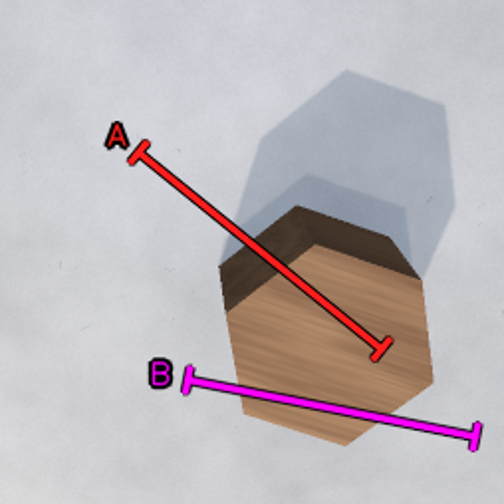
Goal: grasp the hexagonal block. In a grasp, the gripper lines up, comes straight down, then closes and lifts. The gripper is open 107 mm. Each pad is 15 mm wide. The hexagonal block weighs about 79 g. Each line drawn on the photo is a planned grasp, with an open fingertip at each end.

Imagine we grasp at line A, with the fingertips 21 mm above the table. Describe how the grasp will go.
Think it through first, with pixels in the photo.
Open fingertips: (138, 152) and (381, 349)
Way in: a finger hits the hexagonal block at (412, 362).
Answer: A finger hits the hexagonal block on the way in.
